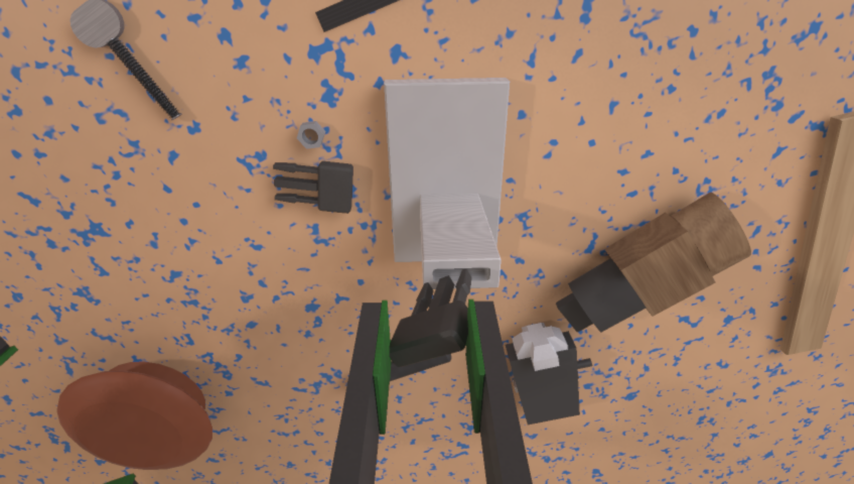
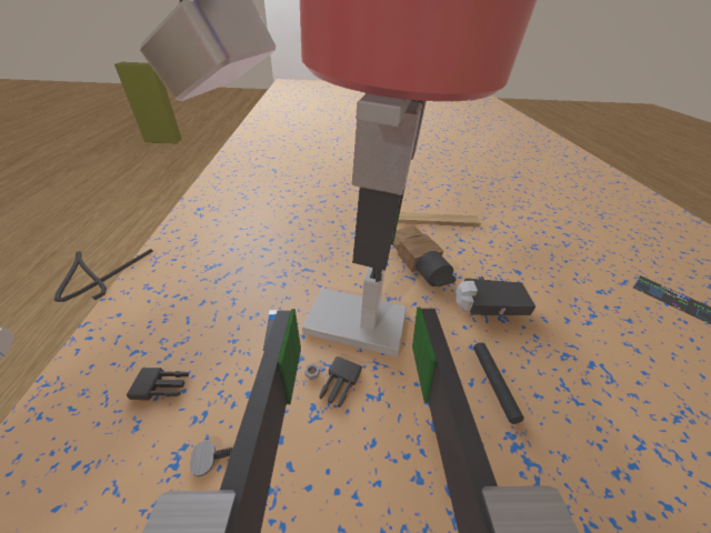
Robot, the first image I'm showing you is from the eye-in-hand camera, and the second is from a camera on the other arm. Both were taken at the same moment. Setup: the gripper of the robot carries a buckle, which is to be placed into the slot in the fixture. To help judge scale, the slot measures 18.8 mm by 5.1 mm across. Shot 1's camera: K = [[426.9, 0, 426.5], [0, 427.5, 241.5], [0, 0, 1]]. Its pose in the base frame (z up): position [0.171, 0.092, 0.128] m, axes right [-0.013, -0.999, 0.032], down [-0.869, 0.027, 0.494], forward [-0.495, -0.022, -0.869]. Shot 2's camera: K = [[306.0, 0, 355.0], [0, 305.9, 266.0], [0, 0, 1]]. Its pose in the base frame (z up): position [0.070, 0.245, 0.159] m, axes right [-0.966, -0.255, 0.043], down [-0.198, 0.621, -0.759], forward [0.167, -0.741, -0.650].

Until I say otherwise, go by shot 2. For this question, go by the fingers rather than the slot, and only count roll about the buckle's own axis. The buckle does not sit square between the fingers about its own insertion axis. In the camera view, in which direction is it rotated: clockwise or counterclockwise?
Counterclockwise
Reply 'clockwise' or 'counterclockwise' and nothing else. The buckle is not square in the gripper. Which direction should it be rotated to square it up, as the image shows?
clockwise
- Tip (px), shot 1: (447, 280)
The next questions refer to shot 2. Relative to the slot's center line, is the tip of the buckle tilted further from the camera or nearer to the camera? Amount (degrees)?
Further, 15°
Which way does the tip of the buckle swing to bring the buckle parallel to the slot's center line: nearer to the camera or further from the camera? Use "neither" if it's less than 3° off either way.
Nearer
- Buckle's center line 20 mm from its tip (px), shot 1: (434, 320)
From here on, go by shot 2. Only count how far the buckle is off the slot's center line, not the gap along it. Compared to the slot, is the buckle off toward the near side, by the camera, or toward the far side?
Toward the near side, 4.8 mm.
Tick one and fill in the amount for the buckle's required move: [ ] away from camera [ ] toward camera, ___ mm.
Away from camera, 4.8 mm
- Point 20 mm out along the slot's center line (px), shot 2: (377, 248)
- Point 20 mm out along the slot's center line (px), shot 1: (468, 314)
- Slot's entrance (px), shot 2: (375, 270)
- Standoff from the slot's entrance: 2.2 mm
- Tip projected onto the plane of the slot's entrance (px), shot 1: (447, 277)
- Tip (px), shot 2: (375, 272)
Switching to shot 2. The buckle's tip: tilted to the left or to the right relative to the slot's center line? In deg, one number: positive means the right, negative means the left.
2
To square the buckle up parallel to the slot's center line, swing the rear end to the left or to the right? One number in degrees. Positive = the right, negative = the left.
2
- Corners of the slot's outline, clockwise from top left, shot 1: (432, 269), (490, 267), (489, 280), (432, 282)
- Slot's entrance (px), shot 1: (461, 274)
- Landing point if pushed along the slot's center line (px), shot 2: (375, 274)
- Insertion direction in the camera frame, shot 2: [-0.04, 0.76, 0.65]
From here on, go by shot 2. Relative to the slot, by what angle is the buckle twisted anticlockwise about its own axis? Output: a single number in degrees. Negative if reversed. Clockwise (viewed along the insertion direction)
29
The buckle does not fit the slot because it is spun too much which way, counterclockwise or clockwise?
counterclockwise
